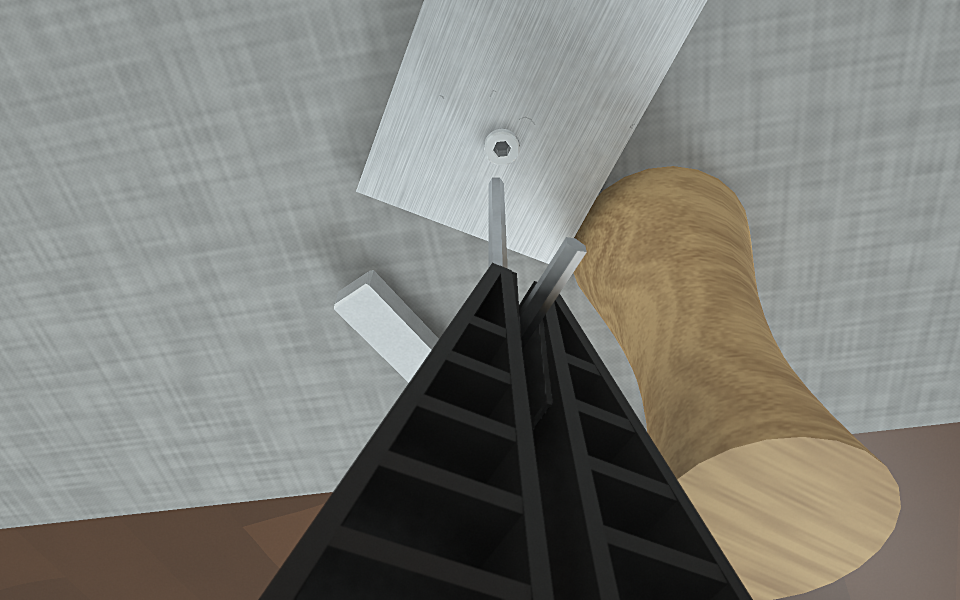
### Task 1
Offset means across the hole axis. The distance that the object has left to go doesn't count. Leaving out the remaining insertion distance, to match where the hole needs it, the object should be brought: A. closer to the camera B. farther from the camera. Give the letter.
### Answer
A
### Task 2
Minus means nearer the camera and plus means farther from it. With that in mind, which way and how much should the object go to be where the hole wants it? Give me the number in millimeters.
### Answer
-4.2 mm
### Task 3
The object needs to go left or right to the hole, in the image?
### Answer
Right
